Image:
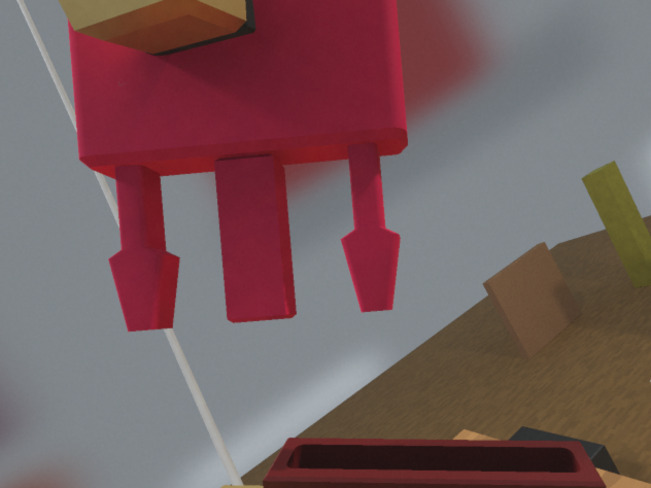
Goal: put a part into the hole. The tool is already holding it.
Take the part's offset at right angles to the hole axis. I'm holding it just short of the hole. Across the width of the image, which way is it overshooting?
To the left.

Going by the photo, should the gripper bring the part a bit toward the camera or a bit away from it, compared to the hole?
A bit toward the camera, 6 mm.

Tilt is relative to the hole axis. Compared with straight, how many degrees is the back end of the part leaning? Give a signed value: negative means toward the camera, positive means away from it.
+15.1°

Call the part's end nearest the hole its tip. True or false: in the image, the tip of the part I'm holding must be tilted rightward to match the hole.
False

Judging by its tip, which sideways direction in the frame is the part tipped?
Right
